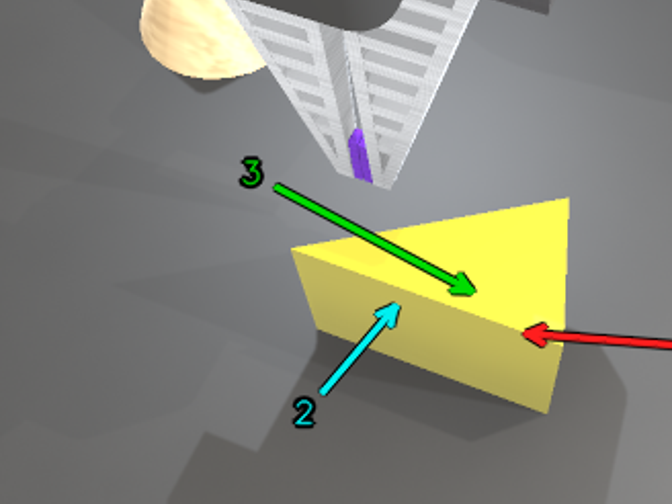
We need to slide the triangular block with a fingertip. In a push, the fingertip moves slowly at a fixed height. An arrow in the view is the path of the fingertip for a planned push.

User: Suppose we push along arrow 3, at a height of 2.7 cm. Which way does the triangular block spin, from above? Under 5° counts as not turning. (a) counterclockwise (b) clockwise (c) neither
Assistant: a
